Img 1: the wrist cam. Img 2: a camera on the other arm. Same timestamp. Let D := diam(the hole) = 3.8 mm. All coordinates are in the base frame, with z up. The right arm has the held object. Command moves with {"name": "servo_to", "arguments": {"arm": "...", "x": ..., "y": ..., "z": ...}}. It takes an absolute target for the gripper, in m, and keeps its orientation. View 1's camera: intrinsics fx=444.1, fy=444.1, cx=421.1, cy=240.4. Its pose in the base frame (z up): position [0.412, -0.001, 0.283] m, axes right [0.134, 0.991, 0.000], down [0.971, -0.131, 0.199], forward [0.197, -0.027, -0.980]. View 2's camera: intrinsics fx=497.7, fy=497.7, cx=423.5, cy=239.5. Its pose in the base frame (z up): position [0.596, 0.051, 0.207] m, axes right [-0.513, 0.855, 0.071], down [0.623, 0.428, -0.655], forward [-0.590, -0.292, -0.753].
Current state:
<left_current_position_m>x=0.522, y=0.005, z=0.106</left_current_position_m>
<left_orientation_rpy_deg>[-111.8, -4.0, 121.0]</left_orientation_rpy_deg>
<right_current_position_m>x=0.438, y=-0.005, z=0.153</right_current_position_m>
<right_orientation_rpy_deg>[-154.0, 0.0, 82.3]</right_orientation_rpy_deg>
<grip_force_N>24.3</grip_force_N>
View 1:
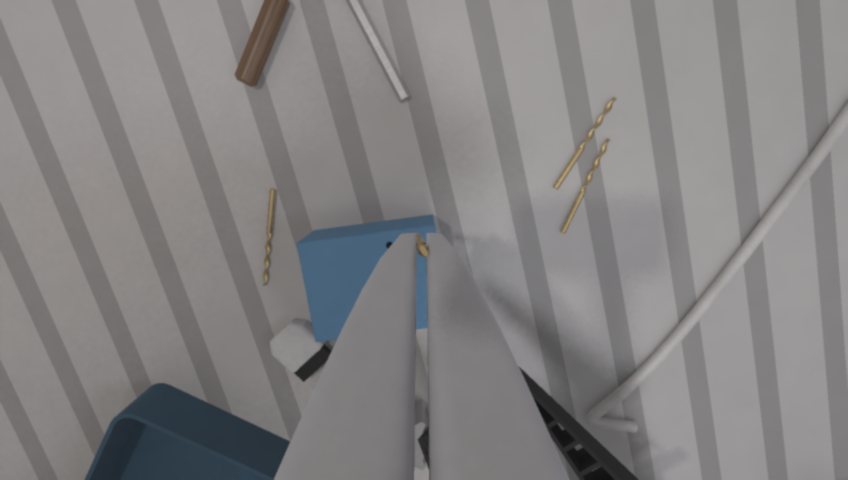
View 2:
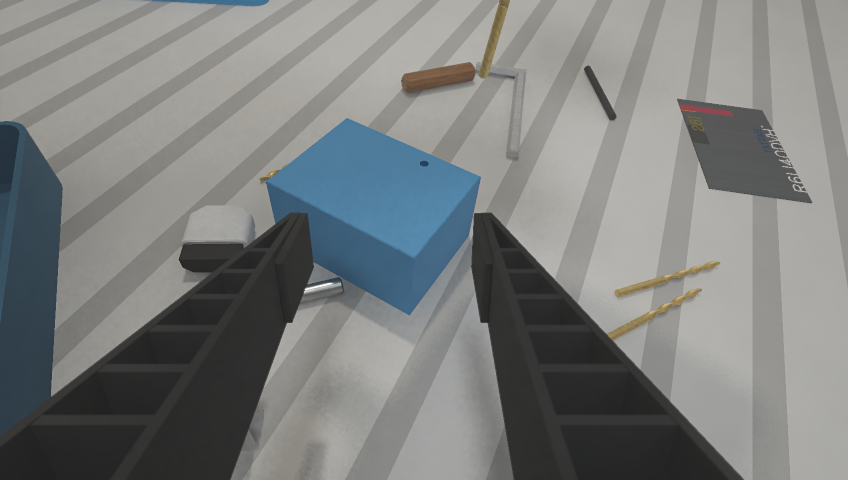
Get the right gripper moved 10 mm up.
{"name": "servo_to", "arguments": {"arm": "right", "x": 0.438, "y": -0.005, "z": 0.163}}
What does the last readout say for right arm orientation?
[-154.0, 0.0, 82.3]
